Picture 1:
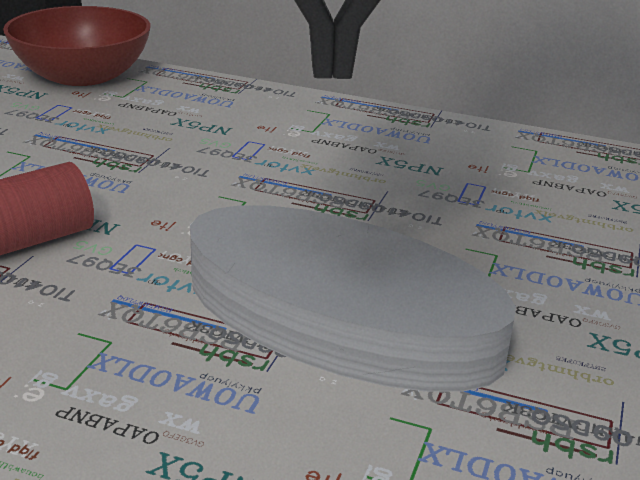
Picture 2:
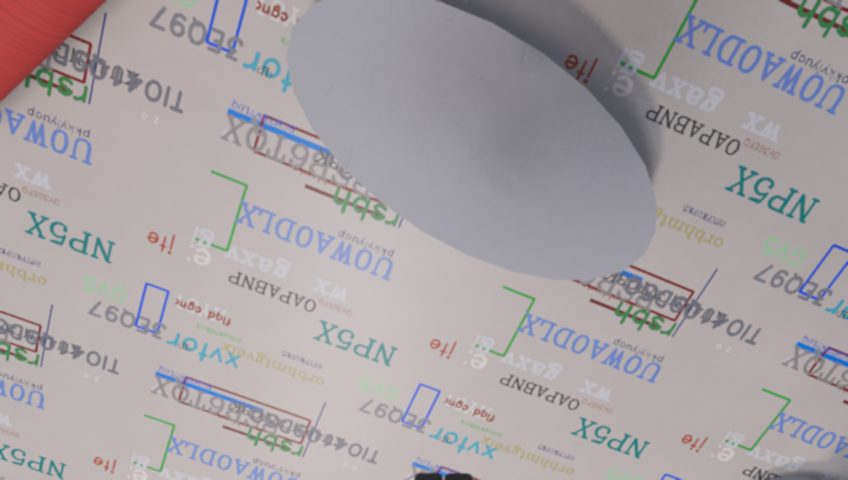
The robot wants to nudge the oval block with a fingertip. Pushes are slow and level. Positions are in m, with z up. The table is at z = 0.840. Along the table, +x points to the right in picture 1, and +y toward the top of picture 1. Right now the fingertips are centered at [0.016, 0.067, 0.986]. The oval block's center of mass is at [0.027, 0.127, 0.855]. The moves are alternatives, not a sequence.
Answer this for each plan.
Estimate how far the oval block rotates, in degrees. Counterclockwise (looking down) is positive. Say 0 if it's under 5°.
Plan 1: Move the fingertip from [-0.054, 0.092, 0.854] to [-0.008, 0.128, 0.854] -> -11
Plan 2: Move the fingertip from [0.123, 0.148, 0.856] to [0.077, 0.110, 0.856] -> -15
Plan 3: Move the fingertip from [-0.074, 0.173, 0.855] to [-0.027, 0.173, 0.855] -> -9
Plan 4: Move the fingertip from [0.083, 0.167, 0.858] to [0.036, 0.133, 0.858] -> 0
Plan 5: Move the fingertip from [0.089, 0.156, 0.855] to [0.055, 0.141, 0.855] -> 0
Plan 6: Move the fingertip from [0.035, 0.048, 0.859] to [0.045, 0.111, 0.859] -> 18
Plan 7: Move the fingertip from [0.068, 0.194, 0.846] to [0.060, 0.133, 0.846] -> -20
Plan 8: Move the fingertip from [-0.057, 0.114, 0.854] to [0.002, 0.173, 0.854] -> -36
